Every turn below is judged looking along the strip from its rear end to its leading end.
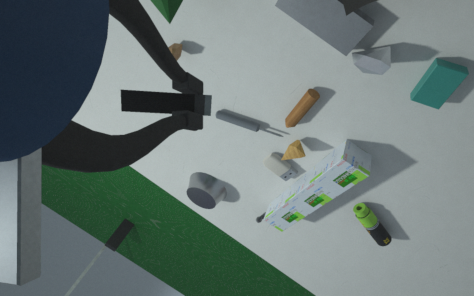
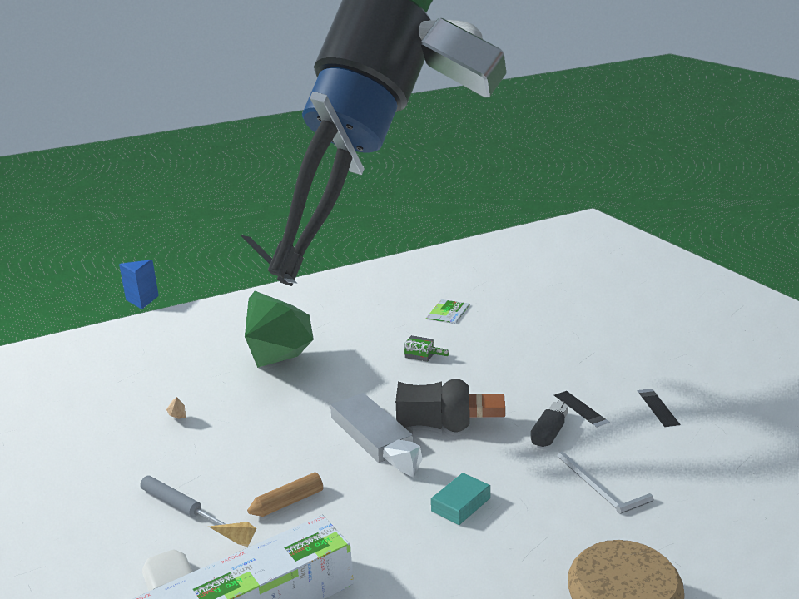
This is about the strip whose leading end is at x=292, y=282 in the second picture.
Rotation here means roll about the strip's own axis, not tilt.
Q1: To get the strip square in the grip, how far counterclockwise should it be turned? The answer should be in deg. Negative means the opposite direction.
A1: 18
